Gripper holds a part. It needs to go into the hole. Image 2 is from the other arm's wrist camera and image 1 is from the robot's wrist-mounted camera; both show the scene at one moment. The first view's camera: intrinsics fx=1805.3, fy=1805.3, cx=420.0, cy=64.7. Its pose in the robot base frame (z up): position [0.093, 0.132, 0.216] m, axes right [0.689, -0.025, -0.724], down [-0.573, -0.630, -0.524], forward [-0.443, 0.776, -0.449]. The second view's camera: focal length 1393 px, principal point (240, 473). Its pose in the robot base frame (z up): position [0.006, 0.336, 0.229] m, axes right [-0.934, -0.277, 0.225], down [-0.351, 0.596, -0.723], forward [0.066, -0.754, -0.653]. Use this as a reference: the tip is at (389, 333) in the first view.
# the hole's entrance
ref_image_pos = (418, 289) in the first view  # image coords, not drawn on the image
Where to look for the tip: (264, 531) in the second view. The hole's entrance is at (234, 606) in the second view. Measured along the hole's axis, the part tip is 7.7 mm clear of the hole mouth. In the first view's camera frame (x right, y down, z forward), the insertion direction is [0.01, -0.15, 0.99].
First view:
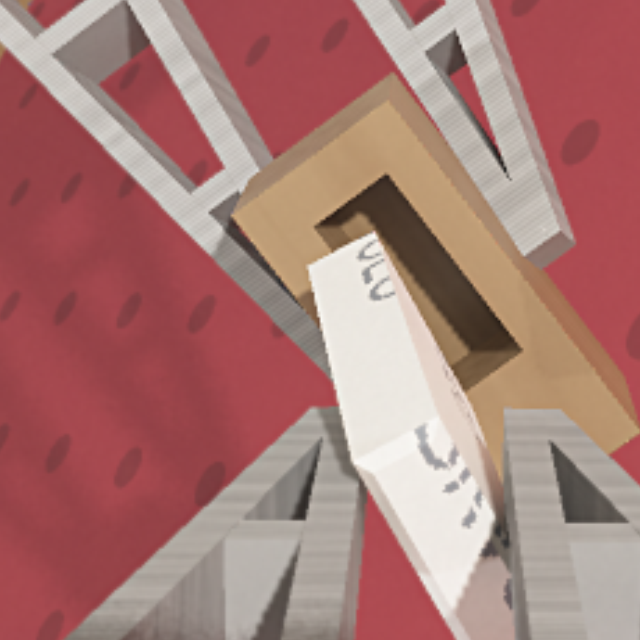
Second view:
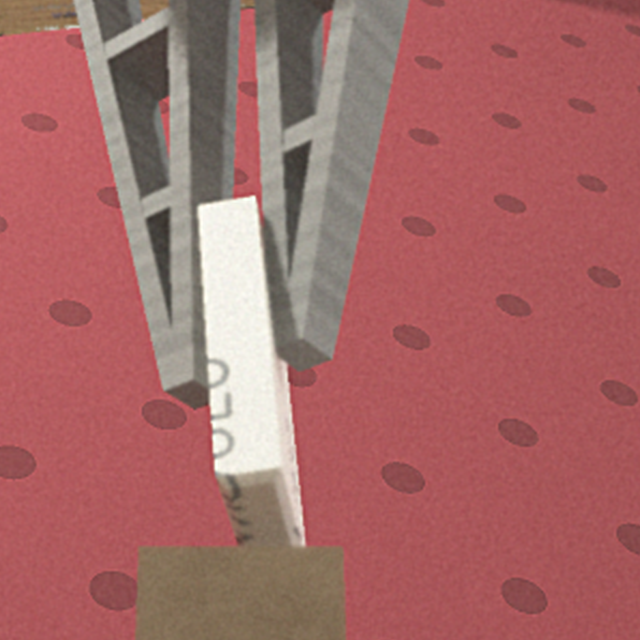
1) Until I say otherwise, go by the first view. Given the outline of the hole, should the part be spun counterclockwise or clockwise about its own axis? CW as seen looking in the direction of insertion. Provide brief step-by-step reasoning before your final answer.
Across its tip, its midline runs from (366, 345) to (412, 320)
Matched to the hole, that would run from (368, 348) to (410, 317)
So it's rolled about 10° clockwise
Answer: Counterclockwise

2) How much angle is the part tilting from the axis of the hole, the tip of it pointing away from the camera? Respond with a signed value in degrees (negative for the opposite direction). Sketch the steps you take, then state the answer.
Tip at (389, 333)
30 mm back along its center line: (443, 502)
If it were straight, that would be at (377, 463)
The difference has a component of 36.9 px farther from the camera
At about 13.92 px/mm, that's 36.9 / 13.92 = 2.7 mm
Its rear end leans asin(2.7 / 30) = 5° that way, so its tip points closer to the camera
Answer: -5

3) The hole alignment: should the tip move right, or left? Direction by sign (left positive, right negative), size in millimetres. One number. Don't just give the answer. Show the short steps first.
Tip at (389, 333), hole at (418, 289)
Gap along the axis ≈ 7.7 mm
Pushed straight in, it lands at (392, 307)
Its miss has a component of 25.3 px left
Scale that way ≈ 11.25 px/mm
Offset = 25.3 / 11.25 = 2.2 mm
Answer: -2.2

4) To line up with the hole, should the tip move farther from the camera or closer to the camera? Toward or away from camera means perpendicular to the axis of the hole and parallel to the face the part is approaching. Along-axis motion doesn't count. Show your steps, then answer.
The first view: tip at (389, 333), hole at (418, 289)
The second view: tip at (264, 531), hole at (234, 606)
Let g be the gap along the axis, d the offset away from the first view's camera, and s the offset to the right in the first view
s ≈ -2.2 mm
In the first view it looks 3.8 mm out along the axis: 0.27 g + 0.96 d + 0.02 s = 3.8
In the second view it looks 7.3 mm out along the axis: 0.94 g - 0.26 d - 0.22 s = 7.3
Solving: g = 7.8 mm, d = 1.8 mm
Answer: Closer

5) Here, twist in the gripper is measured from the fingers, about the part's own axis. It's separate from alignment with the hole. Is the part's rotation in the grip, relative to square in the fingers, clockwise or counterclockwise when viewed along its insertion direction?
Counterclockwise

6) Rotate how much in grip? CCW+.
-27°
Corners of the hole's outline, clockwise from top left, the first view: (313, 227), (386, 172), (523, 350), (449, 403)
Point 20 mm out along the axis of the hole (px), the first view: (415, 359)
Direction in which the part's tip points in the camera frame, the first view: [-0.14, -0.24, 0.96]
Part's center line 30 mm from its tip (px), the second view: (245, 302)
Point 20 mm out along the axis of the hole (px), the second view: (234, 420)
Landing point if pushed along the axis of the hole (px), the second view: (265, 606)

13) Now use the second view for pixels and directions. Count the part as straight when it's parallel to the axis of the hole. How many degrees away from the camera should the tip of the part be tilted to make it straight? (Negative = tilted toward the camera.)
10°

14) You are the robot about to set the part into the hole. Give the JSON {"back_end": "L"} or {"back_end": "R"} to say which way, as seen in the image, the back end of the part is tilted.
{"back_end": "L"}

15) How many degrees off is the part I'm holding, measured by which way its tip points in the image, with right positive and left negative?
4°
